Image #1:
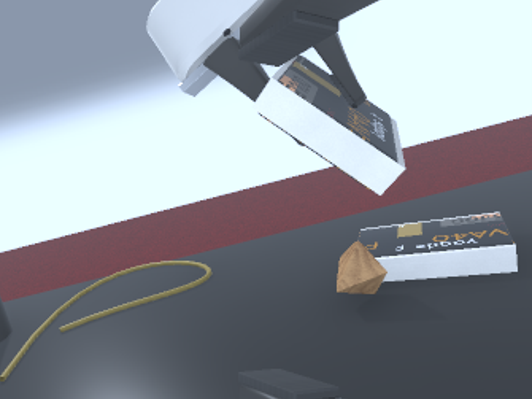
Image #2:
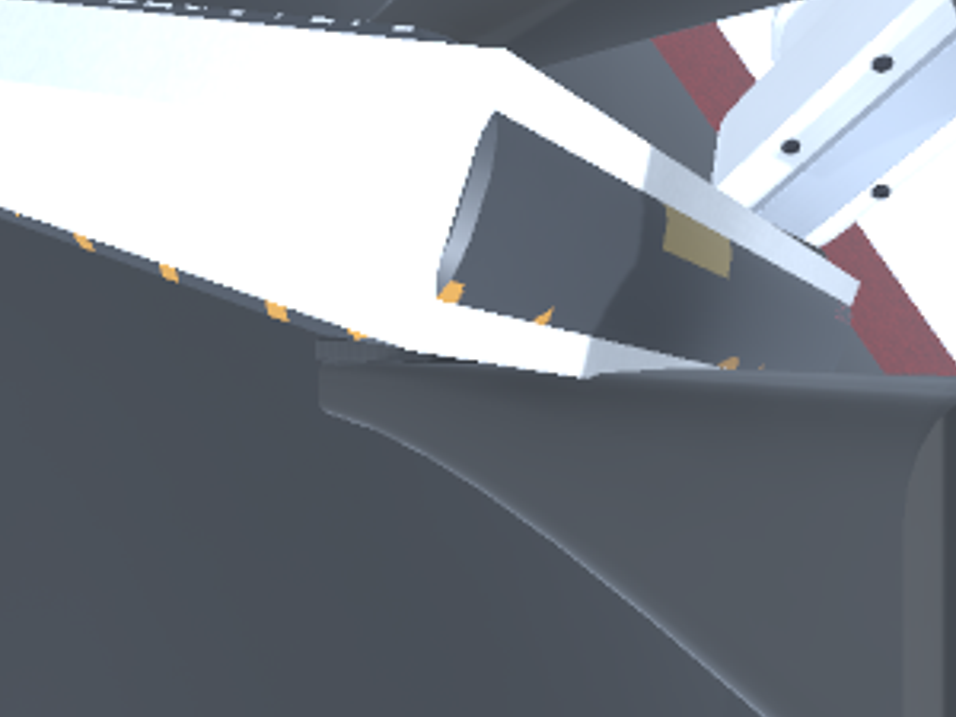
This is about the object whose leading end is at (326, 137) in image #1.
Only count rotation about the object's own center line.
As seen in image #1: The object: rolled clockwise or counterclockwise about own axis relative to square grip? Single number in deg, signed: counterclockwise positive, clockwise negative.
17
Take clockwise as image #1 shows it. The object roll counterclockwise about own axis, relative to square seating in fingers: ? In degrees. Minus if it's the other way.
17
